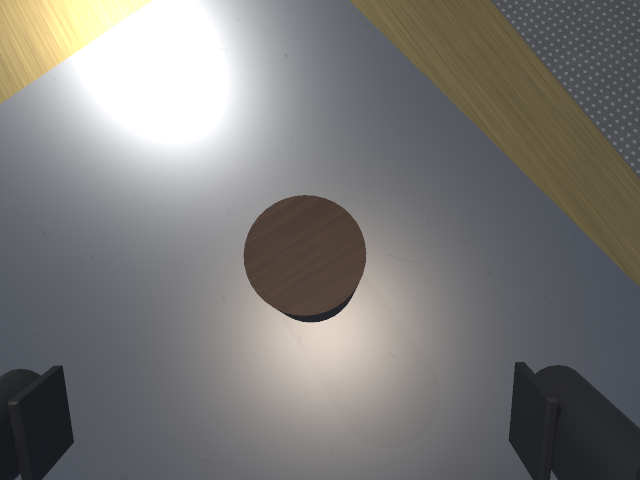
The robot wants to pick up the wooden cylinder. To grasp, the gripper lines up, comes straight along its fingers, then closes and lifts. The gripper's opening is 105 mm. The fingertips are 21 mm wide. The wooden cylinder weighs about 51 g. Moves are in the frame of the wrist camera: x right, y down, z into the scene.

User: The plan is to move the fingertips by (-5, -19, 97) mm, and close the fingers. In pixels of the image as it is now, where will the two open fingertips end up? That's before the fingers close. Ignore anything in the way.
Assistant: (178, 284) and (406, 282)

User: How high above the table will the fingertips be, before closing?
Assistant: 10 mm

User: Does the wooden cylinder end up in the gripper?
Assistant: Yes.

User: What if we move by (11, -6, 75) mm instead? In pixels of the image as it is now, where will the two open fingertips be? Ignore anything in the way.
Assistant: (199, 321) and (457, 319)

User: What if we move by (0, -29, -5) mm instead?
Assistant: (55, 286) and (521, 281)

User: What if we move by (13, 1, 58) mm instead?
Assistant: (192, 347) and (477, 345)

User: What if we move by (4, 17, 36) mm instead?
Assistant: (147, 414) and (475, 413)
